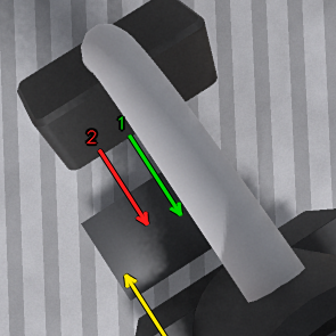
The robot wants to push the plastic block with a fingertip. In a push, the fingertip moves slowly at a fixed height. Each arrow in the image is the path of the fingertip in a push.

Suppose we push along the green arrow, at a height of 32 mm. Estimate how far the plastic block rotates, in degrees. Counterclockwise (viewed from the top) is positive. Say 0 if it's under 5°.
-36
